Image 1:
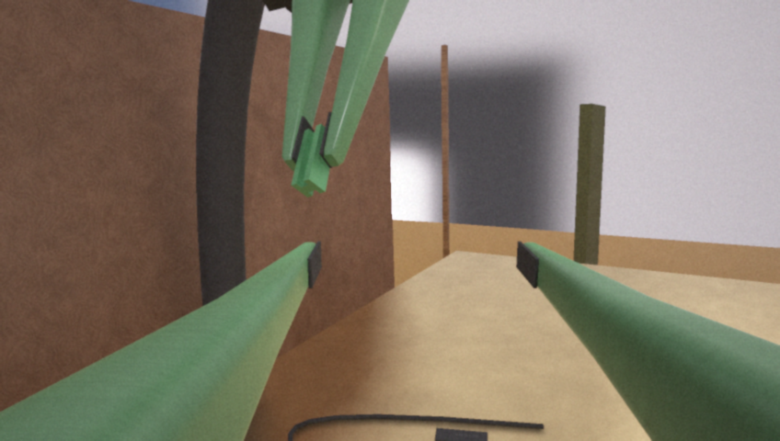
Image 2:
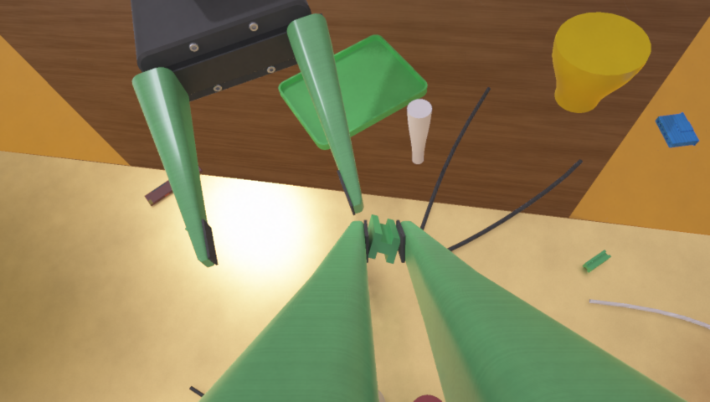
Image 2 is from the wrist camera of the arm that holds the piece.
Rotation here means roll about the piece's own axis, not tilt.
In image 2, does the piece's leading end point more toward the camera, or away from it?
away
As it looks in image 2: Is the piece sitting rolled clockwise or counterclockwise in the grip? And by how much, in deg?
15 degrees clockwise
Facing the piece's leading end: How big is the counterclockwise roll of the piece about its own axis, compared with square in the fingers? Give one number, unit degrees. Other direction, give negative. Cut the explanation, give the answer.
15
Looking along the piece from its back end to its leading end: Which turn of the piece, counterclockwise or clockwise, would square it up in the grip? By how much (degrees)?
15 degrees counterclockwise
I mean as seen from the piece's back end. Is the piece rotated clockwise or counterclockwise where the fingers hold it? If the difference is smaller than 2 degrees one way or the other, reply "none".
clockwise
